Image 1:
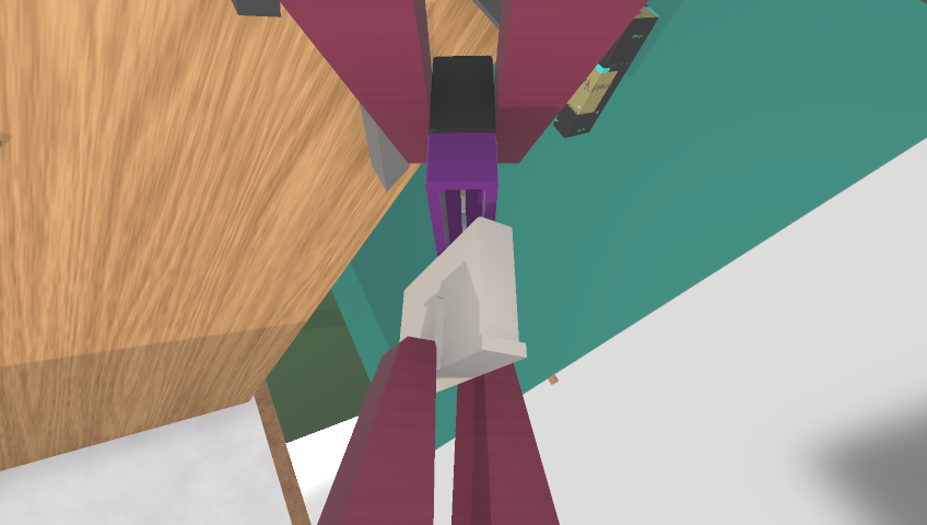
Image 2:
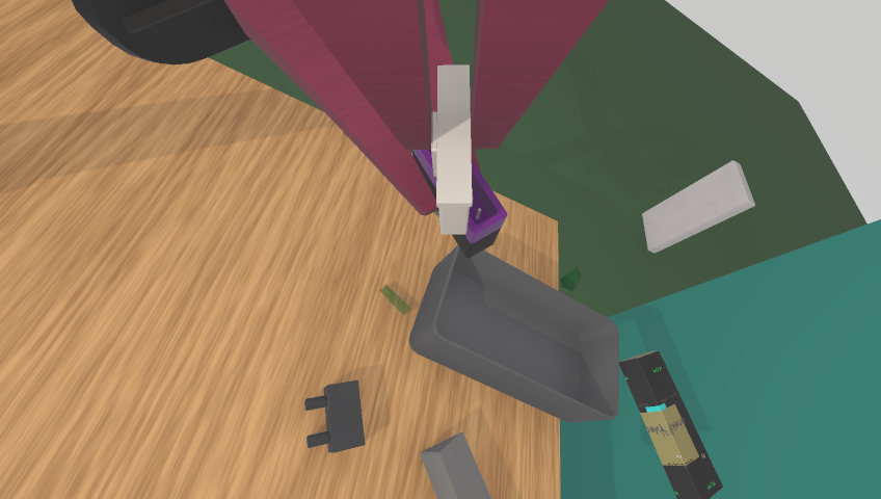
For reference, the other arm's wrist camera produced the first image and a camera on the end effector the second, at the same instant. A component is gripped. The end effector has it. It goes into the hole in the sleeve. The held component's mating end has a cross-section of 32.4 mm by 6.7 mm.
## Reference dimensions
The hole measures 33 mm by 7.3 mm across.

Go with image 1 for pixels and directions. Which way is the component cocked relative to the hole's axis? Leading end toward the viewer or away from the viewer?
Away
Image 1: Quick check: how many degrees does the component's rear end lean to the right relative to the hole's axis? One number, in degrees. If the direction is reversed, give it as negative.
0
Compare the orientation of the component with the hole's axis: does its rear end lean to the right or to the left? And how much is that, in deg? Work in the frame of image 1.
0 degrees
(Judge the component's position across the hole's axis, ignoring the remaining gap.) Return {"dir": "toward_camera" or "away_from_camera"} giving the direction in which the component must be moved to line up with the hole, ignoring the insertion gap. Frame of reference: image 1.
{"dir": "toward_camera"}
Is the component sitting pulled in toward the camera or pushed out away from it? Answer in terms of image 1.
Pushed out away from the camera, 2.6 mm.
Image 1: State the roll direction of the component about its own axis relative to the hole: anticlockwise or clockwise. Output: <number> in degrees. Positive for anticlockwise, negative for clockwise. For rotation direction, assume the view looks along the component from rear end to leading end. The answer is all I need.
-30
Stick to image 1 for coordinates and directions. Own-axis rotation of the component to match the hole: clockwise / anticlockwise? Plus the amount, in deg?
30 degrees anticlockwise
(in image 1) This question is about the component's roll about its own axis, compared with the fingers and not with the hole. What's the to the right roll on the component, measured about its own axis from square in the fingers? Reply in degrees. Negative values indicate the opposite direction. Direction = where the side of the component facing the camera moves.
0
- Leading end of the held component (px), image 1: (450, 262)
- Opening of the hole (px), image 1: (464, 243)
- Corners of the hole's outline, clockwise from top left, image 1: (438, 189), (485, 189), (481, 278), (449, 279)
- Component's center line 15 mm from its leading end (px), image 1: (448, 337)
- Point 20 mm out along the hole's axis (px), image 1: (463, 346)
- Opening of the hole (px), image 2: (456, 171)
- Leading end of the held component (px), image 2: (453, 177)
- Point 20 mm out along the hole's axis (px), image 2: (459, 131)
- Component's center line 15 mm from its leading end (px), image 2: (453, 147)
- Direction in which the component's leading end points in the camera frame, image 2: [0.03, 0.28, 0.96]
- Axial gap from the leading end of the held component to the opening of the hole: 0.0029 m
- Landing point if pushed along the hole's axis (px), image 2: (453, 182)
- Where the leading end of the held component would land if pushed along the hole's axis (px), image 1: (450, 249)
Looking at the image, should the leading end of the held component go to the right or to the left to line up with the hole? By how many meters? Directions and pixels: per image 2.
0.0008 m right
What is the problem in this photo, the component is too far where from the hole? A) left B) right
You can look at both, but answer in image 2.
A
